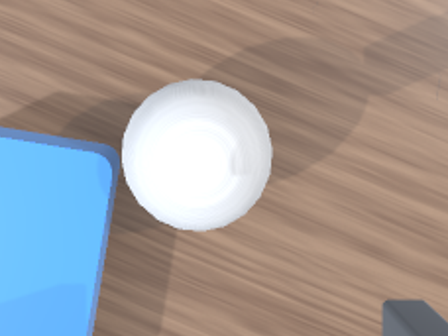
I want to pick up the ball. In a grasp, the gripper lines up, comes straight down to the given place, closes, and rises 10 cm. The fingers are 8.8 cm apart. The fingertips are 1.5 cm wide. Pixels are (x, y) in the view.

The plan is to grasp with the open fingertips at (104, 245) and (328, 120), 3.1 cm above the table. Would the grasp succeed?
Yes.
